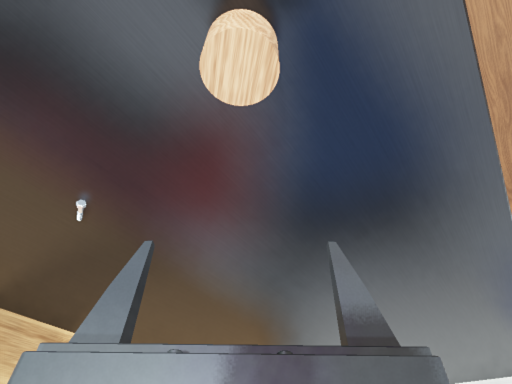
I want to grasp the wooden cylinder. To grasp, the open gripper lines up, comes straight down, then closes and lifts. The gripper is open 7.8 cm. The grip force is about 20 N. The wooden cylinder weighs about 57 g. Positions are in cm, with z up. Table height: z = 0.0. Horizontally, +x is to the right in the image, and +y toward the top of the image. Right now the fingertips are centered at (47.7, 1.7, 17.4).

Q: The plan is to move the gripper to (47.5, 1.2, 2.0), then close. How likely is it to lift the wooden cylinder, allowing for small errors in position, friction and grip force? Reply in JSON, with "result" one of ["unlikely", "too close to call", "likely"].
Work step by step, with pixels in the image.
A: Open fingertips: (199, 85) and (297, 84)
Their height above the table: 2.0 cm
Way in: clear.
The fingers overlap it by 1.8 cm from their tips.
They meet a corner or a slope.
That's too steep for friction to hold.
Answer: {"result": "unlikely"}

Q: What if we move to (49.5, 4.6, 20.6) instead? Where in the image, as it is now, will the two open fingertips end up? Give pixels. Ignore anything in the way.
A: (167, 276) and (417, 278)

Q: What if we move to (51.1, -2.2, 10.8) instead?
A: (240, 195) and (355, 195)
